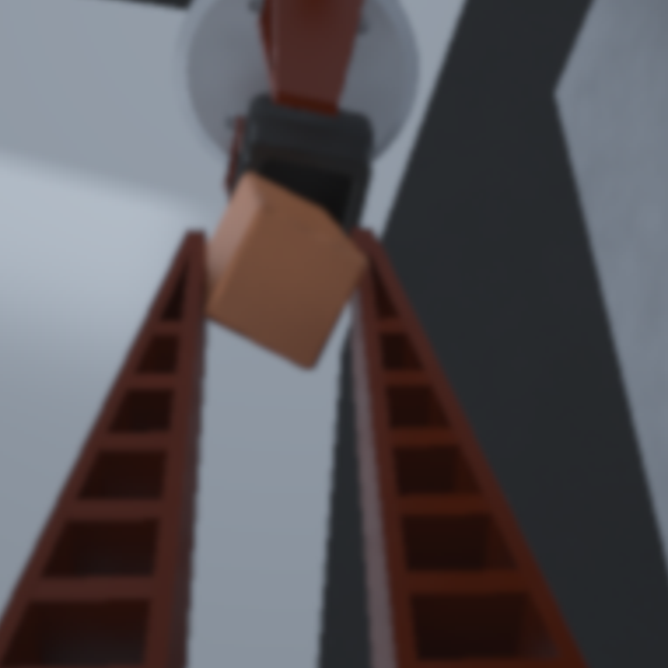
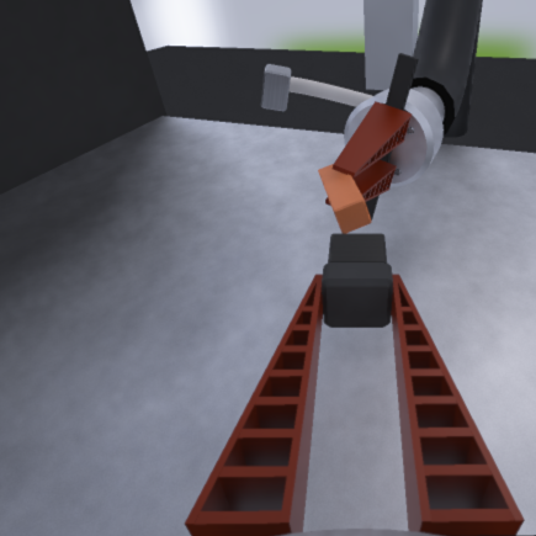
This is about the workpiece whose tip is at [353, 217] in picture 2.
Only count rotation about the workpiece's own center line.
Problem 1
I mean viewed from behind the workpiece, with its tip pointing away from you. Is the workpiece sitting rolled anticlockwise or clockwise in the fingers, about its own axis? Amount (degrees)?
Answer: Clockwise, 28°
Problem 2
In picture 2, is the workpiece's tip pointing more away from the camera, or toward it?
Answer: Toward
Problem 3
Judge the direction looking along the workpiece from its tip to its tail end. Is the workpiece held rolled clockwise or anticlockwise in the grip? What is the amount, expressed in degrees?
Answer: Anticlockwise, 28°
